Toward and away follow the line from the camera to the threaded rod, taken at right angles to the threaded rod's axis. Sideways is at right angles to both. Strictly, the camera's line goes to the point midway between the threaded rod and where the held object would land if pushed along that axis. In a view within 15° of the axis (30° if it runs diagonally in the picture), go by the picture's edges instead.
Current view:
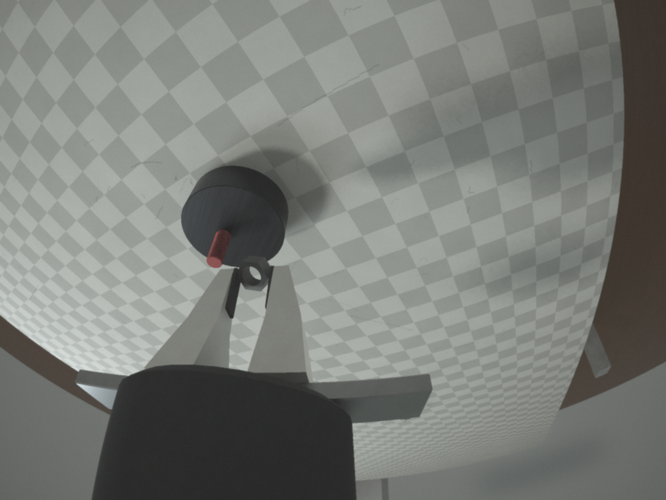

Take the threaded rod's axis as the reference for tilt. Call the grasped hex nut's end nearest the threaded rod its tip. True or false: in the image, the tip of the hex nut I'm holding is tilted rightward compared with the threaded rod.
True
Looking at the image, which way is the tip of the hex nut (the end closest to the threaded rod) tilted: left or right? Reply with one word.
right
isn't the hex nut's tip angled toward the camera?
no
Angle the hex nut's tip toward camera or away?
toward
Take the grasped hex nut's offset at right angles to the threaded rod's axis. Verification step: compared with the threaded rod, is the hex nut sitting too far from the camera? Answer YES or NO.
NO
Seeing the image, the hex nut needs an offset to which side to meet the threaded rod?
The left
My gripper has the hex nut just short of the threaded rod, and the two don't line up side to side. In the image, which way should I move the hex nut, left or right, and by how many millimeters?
Left, 20.2 mm
